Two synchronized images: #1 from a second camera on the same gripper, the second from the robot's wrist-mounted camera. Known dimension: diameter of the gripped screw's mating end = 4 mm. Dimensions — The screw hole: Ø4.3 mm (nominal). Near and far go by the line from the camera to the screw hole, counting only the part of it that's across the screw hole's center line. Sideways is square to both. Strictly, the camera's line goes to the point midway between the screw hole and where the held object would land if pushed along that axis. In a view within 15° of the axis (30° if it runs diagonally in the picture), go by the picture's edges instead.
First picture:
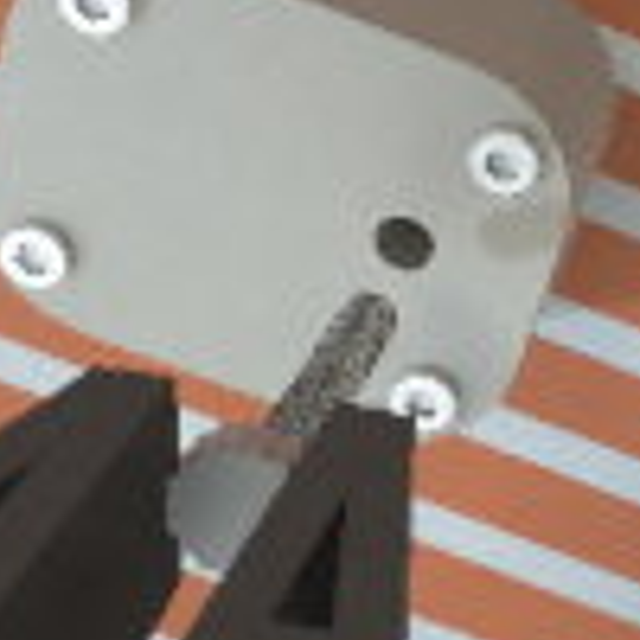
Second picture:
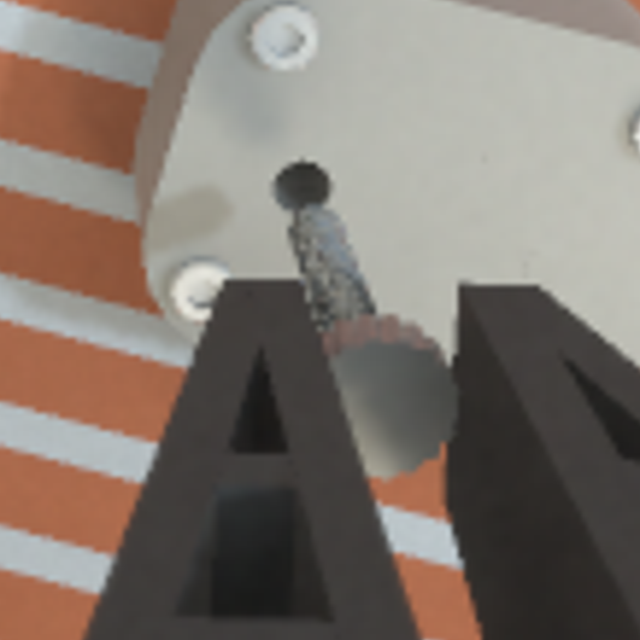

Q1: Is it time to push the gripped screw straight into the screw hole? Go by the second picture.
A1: Not yet. Move the gripped screw 0.0007 m away from the camera. Then guide it straight in.
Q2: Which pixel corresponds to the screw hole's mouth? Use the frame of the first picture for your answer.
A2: (404,243)
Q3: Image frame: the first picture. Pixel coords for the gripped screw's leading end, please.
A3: (371,315)
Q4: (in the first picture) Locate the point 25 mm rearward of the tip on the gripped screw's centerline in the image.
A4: (255,496)
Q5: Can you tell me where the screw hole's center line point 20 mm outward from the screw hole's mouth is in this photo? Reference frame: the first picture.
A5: (330,375)
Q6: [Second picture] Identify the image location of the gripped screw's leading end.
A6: (315,229)
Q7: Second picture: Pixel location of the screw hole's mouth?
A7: (302,188)
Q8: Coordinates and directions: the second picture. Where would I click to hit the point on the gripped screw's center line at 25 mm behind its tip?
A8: (373,390)
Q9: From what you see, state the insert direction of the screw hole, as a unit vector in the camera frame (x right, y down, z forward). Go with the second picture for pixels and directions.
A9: [0.06, -0.33, 0.94]
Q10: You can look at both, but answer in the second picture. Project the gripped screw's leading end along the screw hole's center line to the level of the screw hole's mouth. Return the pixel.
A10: (301,179)
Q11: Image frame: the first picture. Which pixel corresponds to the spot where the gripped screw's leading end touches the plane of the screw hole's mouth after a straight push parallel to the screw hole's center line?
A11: (405,252)
